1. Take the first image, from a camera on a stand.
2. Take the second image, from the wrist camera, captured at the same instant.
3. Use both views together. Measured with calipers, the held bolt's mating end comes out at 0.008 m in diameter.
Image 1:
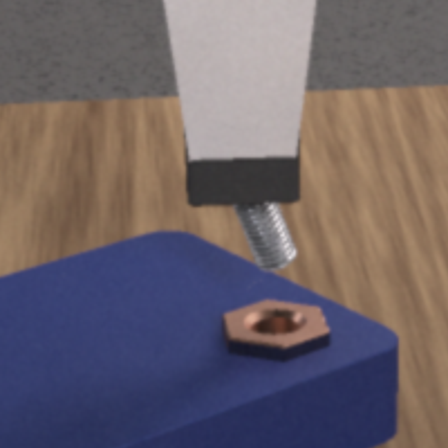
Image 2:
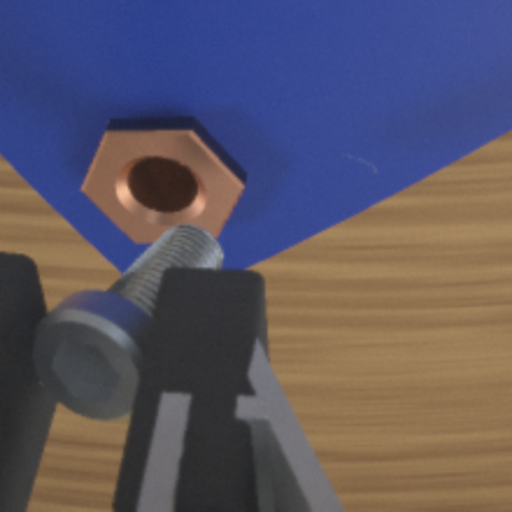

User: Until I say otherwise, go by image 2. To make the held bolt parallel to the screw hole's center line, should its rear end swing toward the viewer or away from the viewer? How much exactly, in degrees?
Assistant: Away, 14°
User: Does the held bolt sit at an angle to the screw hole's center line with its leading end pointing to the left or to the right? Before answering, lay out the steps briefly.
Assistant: Leading end at [192, 252]
20 mm back along its center line: [122, 331]
If it were straight, that would be at [167, 382]
The difference has a component of 55.4 px to the left
At about 10.18 px/mm, that's 55.4 / 10.18 = 5.4 mm
Its rear end leans asin(5.4 / 20) = 16° that way, so its leading end points to the right
=> Right
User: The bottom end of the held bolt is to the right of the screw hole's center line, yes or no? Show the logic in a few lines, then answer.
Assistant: Leading end at [192, 252], screw hole at [160, 191]
Gap along the axis ≈ 10.2 mm
Pushed straight in, it lands at [202, 198]
Its miss has a component of 42.2 px to the right
Scale that way ≈ 8.03 px/mm
Offset = 42.2 / 8.03 = 5.3 mm
=> Yes
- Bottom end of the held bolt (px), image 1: [276, 258]
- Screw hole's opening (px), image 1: [275, 321]
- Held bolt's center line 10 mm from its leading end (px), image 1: [259, 215]
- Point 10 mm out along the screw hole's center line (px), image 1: [274, 271]
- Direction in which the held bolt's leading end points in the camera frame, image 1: [0.30, 0.74, 0.60]
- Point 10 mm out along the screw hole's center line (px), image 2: [147, 244]
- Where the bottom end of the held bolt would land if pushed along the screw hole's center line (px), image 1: [277, 310]
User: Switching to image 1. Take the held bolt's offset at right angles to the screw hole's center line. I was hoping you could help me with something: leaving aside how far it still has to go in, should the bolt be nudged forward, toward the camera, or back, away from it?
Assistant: forward
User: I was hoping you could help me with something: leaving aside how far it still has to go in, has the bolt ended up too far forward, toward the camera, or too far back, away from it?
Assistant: back
